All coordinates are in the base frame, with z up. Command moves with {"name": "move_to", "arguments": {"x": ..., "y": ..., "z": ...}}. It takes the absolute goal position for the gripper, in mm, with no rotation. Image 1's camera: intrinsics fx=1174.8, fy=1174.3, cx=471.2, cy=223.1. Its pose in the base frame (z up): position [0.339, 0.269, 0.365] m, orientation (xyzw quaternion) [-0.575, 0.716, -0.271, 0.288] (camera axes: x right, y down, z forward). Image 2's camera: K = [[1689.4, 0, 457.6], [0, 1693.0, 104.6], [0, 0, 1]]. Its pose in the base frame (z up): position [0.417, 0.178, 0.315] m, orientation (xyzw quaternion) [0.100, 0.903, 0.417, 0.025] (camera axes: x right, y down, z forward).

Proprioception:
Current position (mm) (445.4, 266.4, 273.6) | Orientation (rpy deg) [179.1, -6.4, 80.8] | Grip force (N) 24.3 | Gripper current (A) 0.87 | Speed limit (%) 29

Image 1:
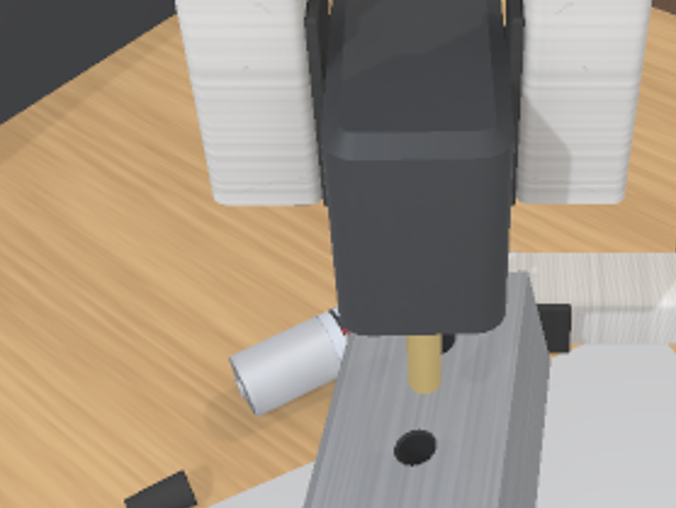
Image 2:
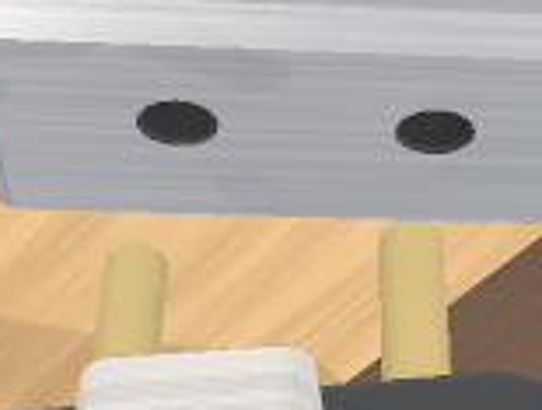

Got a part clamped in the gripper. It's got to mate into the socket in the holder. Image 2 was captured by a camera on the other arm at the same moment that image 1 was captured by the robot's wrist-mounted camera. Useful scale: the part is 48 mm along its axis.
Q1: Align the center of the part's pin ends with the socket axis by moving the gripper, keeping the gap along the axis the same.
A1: {"name": "move_to", "arguments": {"x": 444.1, "y": 269.1, "z": 273.4}}
